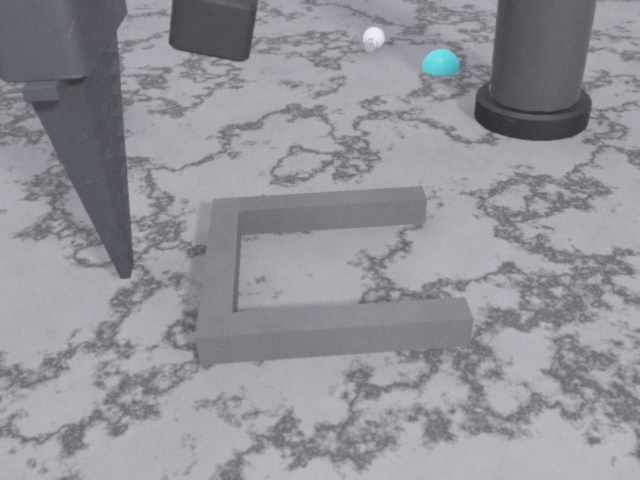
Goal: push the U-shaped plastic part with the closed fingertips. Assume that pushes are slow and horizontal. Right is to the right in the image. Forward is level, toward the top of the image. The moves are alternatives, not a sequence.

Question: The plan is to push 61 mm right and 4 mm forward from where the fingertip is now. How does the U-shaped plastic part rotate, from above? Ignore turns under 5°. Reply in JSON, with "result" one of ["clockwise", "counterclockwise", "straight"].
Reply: {"result": "straight"}

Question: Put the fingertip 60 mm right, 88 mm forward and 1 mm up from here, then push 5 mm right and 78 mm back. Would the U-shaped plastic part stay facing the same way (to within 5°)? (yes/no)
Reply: no

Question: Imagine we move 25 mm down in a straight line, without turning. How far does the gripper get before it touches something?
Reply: About 12 mm

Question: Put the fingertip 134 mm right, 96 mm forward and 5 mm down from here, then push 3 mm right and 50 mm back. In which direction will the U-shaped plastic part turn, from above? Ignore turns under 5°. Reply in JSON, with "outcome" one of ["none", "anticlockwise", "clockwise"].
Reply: {"outcome": "clockwise"}

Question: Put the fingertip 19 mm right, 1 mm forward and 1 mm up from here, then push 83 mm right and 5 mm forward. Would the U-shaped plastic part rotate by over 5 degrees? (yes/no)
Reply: no

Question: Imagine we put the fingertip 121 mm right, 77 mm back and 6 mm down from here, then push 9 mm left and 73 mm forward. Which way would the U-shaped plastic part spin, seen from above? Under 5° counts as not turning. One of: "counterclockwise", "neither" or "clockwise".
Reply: counterclockwise

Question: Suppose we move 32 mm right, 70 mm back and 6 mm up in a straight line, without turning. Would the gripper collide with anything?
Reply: No

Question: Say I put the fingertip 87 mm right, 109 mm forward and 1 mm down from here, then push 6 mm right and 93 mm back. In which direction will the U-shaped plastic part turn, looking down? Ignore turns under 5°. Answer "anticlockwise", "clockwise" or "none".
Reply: none

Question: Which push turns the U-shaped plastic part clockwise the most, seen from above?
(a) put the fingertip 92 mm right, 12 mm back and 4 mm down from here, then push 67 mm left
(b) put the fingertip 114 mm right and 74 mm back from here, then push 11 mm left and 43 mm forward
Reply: (a)
